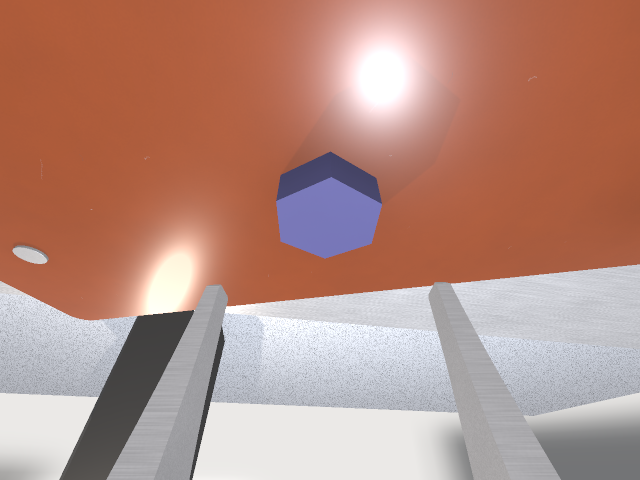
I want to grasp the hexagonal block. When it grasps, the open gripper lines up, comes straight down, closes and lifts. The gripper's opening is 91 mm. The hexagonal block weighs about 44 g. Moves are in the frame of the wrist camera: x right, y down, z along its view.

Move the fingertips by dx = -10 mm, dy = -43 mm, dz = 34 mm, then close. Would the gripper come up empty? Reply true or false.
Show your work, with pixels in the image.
Open fingertips: (228, 204) and (388, 201)
Their height above the table: 5 mm
Way in: clear.
The fingers overlap it by 16 mm from their tips.
Width at the pads: 51 mm
Once gripped, the pads press on it head-on.
Weight: about 44 g
Center of mass: (327, 210), 1 mm horizontally from the middle of where it's gripped
The pads can hold that.
Answer: false
